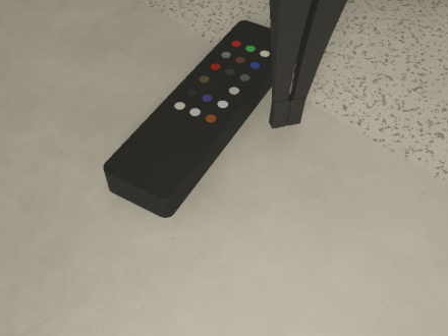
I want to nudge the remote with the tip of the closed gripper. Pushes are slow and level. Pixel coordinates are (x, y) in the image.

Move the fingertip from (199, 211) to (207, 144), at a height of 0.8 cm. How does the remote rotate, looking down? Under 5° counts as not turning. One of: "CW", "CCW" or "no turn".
CW
